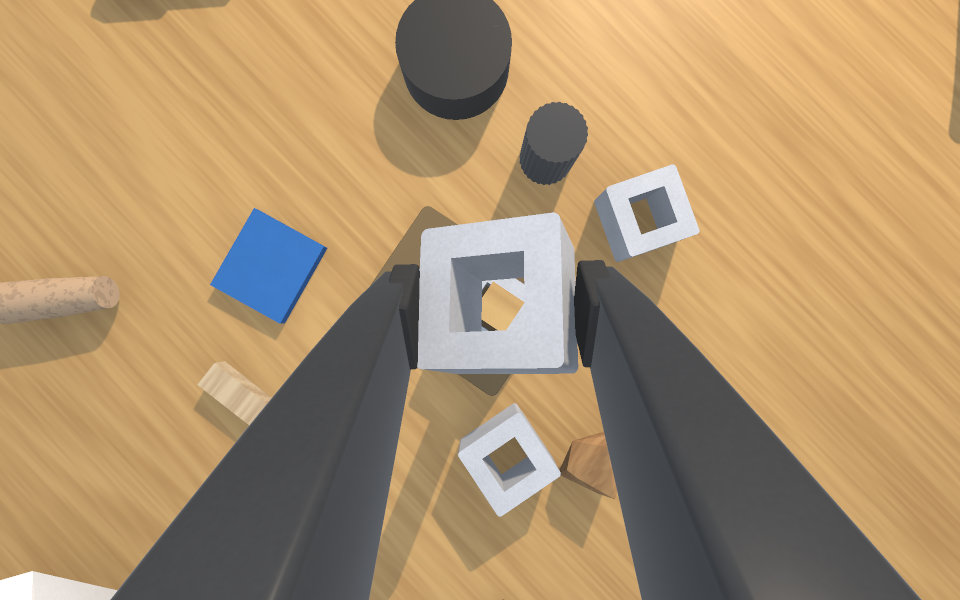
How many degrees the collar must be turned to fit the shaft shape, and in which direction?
35° clockwise
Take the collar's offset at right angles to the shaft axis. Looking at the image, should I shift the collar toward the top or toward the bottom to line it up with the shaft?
Shift it toward the top of the image.
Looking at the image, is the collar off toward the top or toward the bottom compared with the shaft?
It's off toward the bottom of the image.
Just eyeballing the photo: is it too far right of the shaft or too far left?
It's too far right.
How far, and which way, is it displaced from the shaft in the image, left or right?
2.7 mm right
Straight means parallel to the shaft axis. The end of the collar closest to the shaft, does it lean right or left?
It leans right.
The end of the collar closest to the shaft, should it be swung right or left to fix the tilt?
It should be swung left.
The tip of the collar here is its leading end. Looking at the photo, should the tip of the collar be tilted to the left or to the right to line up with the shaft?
To the left.
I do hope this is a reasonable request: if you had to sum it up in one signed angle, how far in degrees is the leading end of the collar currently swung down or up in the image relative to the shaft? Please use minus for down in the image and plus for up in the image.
-10°
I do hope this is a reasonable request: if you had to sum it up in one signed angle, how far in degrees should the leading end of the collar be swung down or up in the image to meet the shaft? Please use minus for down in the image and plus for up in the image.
+10°
